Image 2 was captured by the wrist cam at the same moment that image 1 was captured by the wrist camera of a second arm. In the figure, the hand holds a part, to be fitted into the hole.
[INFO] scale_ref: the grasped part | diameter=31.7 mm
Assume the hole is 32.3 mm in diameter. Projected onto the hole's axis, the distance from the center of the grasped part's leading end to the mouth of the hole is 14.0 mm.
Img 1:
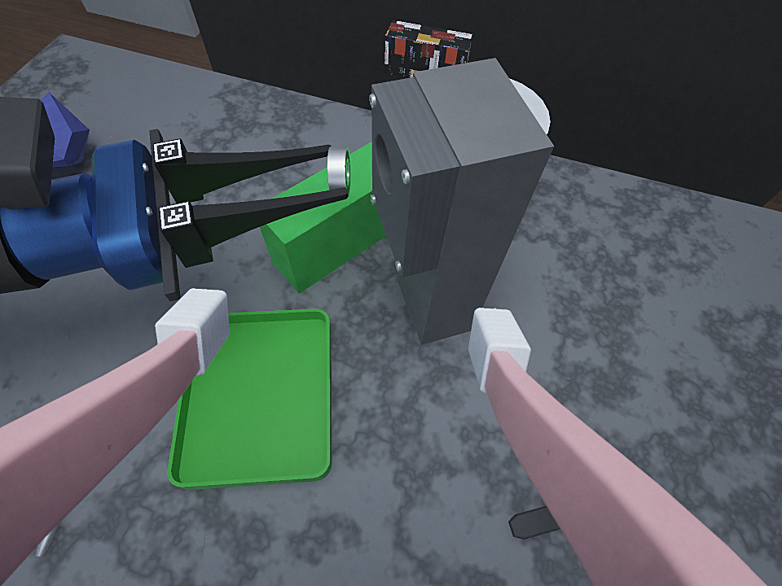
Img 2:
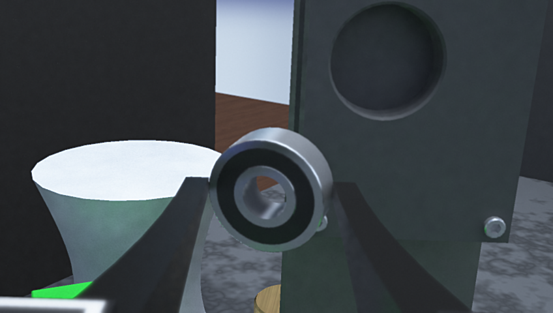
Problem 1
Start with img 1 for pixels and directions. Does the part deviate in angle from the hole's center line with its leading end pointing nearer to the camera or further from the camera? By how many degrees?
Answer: Nearer, 15.2°
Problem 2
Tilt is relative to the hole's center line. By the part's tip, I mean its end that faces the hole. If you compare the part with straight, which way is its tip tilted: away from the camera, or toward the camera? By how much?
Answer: Toward the camera, 15.2 degrees
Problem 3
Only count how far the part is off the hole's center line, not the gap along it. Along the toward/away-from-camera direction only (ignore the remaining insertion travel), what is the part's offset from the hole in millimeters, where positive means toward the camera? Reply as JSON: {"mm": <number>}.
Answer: {"mm": -44.5}
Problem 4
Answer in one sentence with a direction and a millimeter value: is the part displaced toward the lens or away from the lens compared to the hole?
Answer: It is displaced 44.5 mm away from the lens.
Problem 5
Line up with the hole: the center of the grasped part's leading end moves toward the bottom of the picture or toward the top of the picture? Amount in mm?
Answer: Up, 0.2 mm
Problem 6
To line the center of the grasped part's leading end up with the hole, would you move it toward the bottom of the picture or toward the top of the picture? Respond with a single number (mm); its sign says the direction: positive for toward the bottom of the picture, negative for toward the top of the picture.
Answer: -0.2
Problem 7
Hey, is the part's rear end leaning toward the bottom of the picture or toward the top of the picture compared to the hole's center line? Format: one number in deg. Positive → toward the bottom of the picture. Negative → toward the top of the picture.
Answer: -11.3
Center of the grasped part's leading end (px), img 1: (347, 172)
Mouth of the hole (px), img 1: (383, 164)
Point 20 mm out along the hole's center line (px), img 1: (348, 171)
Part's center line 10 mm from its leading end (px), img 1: (332, 172)
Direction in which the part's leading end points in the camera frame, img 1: [1.00, 0.01, -0.03]
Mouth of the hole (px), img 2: (387, 62)
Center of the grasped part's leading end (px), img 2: (277, 182)
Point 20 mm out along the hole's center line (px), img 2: (403, 72)
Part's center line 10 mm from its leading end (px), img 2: (265, 196)
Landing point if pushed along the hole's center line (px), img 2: (276, 167)
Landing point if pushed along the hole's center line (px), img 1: (368, 167)
